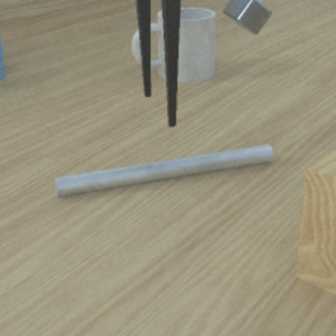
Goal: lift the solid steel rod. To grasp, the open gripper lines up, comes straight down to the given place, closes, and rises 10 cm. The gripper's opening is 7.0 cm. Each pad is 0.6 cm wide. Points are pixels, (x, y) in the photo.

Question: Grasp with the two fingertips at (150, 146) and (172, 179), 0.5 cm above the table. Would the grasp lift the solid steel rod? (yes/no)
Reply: yes
